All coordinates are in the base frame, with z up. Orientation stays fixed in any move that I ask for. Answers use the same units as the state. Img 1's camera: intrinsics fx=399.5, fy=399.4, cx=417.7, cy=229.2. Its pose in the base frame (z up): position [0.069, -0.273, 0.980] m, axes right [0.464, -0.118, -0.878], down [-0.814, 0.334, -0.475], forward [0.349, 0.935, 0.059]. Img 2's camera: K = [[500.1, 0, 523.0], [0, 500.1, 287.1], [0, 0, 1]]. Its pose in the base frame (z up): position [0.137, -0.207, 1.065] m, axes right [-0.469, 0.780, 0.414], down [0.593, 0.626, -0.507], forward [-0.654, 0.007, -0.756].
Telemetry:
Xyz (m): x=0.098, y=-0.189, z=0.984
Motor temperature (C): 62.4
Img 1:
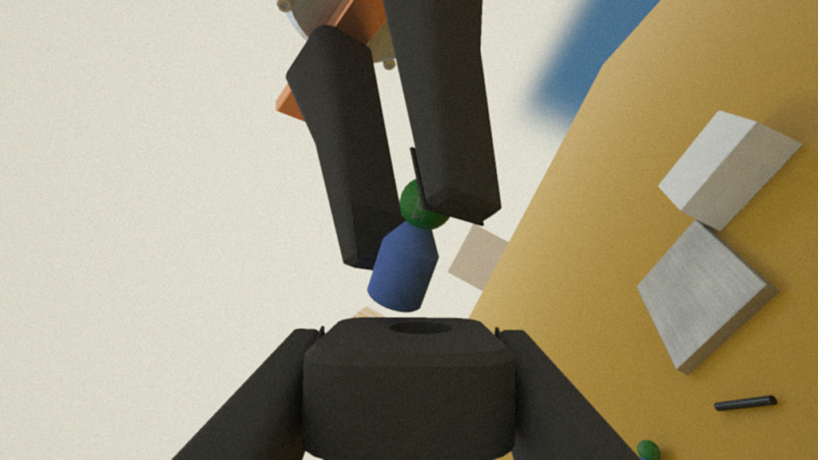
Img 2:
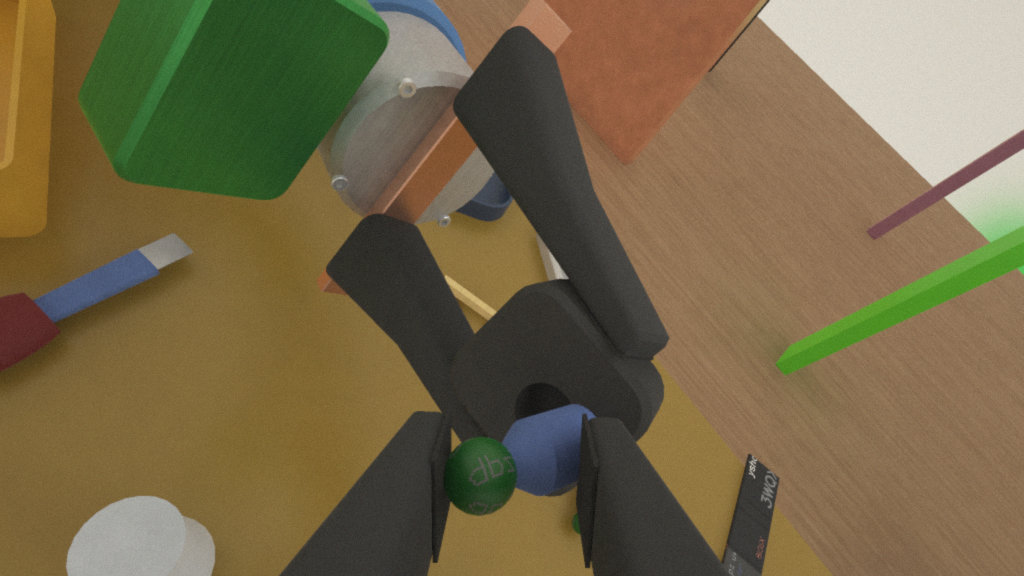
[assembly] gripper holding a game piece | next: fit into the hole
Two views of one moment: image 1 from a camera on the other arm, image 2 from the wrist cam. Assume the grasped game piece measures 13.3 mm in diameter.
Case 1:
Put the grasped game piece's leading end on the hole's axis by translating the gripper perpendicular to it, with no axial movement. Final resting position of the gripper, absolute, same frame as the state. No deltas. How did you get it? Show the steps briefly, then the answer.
Now at x=0.098, y=-0.189, z=0.984
Move by x=0.000, y=-0.008, z=-0.006
x: 0.098 + 0.000 = 0.098
y: -0.189 - 0.008 = -0.197
z: 0.984 - 0.006 = 0.978
So: x=0.098, y=-0.197, z=0.978
